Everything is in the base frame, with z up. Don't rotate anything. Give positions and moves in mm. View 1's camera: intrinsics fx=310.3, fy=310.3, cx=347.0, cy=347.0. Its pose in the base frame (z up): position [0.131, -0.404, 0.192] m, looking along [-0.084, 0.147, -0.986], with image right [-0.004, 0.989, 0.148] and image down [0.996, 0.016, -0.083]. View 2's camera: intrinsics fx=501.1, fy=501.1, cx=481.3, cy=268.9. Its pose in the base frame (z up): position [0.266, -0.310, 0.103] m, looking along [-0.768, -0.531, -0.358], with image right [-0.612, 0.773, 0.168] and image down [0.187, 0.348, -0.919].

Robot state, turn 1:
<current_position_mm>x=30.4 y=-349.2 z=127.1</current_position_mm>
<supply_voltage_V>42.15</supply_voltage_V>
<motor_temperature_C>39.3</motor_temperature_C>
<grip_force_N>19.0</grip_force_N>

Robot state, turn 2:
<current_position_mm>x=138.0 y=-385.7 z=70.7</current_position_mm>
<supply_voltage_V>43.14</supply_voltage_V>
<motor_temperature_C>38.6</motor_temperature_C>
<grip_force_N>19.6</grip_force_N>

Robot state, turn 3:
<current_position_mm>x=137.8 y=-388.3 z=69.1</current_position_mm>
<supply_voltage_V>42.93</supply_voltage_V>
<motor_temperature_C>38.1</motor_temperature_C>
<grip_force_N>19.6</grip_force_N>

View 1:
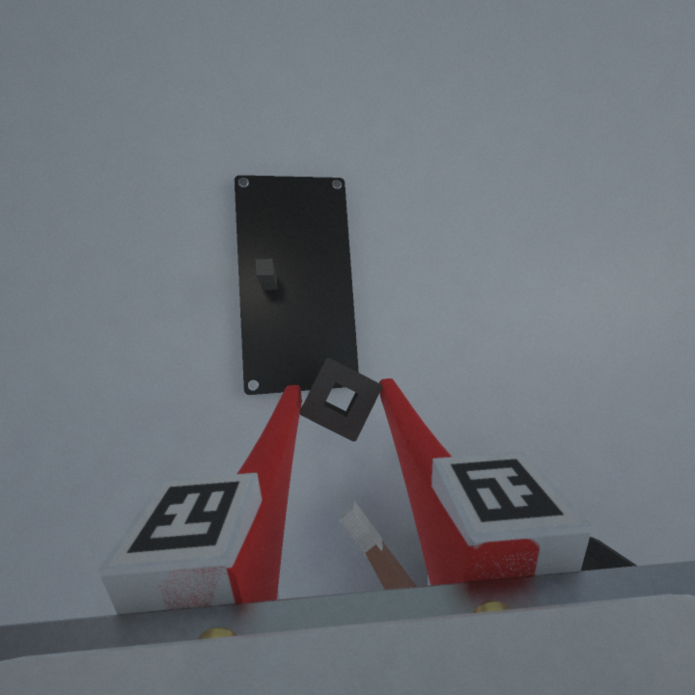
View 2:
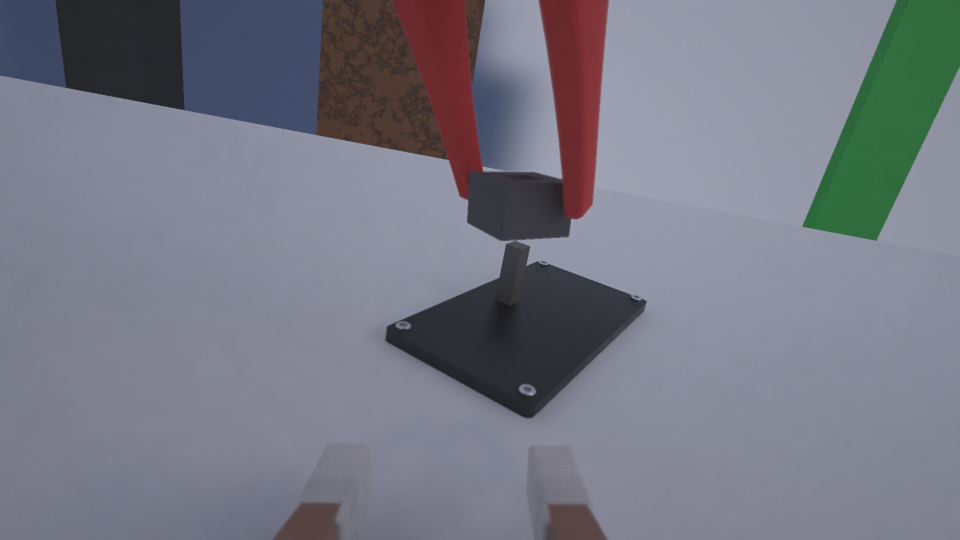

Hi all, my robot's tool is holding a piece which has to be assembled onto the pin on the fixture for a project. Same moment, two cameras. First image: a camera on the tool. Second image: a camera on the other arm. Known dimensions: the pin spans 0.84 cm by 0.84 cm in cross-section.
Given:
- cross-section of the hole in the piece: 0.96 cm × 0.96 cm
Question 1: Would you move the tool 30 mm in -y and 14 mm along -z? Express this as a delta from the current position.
x=0.0 y=-30.0 z=-14.0

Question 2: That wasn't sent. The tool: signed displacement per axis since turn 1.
x=107.4 y=-39.1 z=-58.0
